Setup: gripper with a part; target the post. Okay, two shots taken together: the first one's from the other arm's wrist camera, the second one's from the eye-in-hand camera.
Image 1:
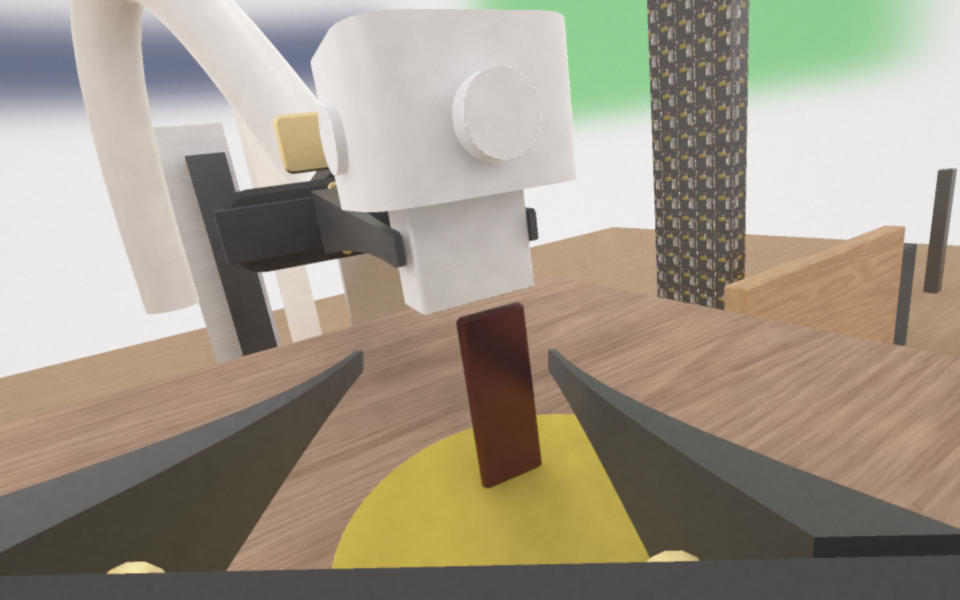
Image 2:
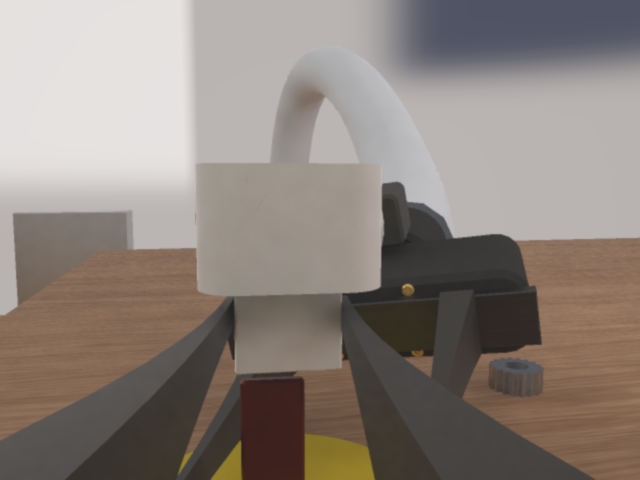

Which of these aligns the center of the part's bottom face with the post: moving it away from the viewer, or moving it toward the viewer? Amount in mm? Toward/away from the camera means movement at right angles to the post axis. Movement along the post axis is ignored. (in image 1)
away, 0.2 mm

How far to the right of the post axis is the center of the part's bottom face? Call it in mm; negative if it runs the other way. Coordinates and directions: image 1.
-4.2

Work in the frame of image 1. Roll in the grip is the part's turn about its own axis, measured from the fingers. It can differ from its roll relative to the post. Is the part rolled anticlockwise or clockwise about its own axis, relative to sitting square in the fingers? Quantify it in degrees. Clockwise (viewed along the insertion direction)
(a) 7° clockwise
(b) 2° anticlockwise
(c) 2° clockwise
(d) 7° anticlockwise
d
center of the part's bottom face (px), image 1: (469, 295)
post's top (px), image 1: (490, 310)
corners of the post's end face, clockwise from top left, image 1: (458, 317), (517, 301), (520, 302), (461, 319)
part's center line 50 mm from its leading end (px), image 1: (435, 61)
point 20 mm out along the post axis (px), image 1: (478, 225)
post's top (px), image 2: (272, 378)
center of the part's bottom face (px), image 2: (287, 363)
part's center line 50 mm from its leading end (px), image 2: (286, 177)
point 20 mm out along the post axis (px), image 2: (271, 306)
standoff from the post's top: 4.3 mm
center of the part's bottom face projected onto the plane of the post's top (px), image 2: (287, 379)
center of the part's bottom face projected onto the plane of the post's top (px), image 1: (472, 312)
